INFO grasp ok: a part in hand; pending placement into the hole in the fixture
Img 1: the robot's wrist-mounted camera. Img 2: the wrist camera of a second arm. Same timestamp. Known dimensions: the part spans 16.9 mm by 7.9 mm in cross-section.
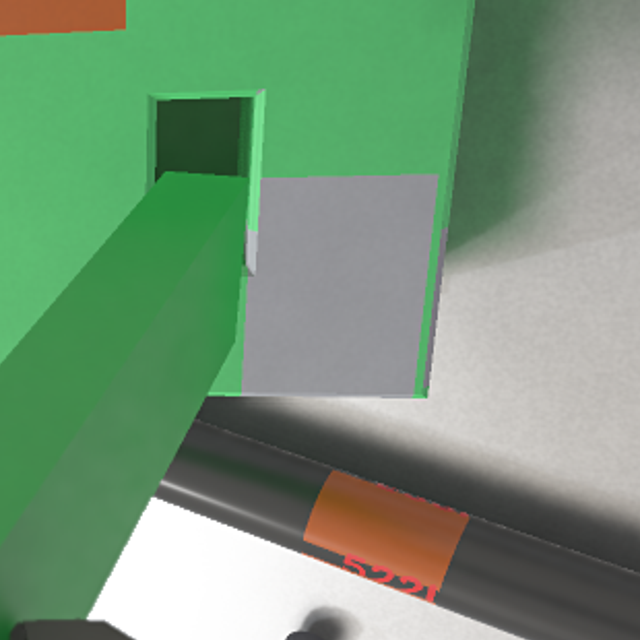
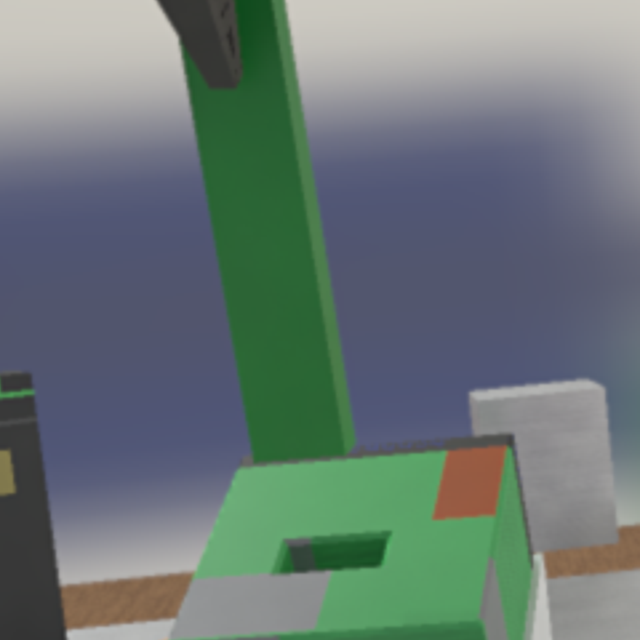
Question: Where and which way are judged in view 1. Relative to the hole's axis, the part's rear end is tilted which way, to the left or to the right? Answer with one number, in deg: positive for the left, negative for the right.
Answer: 14
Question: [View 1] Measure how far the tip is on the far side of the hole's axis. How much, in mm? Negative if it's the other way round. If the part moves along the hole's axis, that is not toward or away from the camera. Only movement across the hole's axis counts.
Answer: 1.0
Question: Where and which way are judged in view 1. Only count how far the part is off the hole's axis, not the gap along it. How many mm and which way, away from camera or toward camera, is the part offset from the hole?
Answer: 1.0 mm away from the camera.
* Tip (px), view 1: [201, 257]
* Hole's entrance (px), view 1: [202, 186]
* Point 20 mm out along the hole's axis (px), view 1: [208, 244]
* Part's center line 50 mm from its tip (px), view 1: [41, 496]
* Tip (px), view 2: [305, 453]
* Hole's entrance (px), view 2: [332, 552]
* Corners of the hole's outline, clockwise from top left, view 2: [287, 541], [387, 533], [380, 564], [276, 572]
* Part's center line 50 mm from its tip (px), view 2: [257, 171]
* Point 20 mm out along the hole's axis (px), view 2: [311, 458]
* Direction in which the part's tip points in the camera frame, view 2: [0.12, 0.95, 0.29]
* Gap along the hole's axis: 20.8 mm
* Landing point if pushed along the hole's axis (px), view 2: [327, 551]
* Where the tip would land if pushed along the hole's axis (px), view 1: [195, 196]
